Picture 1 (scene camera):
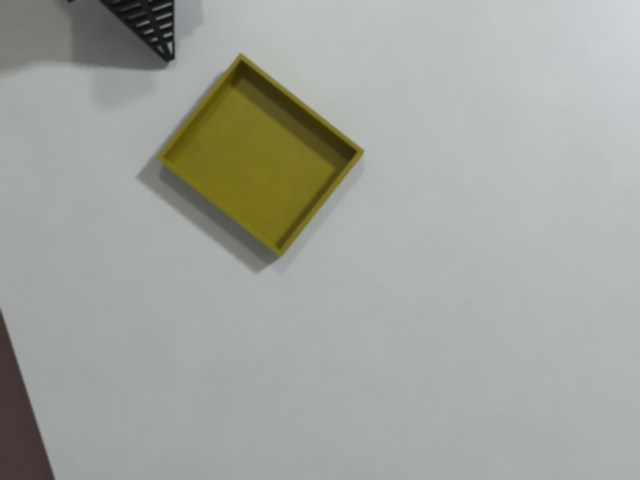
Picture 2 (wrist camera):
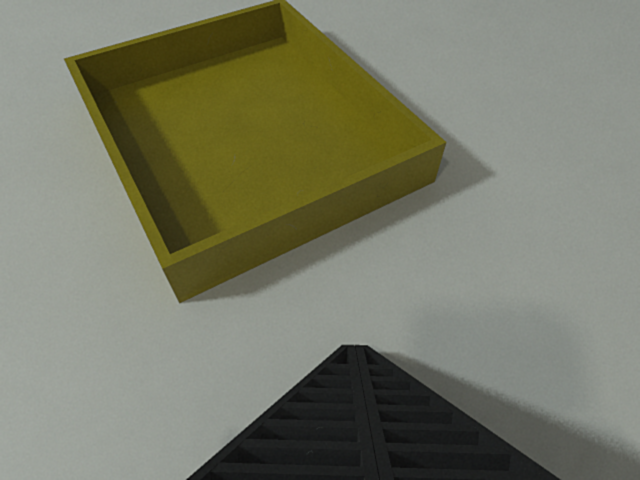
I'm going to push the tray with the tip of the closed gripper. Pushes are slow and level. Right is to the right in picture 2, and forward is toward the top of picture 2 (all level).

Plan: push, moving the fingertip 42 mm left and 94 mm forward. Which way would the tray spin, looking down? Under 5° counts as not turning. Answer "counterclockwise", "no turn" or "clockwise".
no turn
